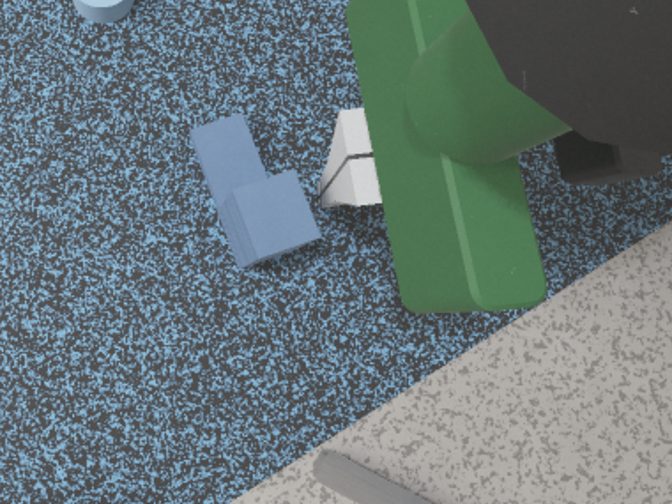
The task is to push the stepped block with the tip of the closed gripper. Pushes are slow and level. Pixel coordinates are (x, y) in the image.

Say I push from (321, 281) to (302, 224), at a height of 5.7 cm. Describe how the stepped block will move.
It slides, and turns counterclockwise by about 10° (seen from above).
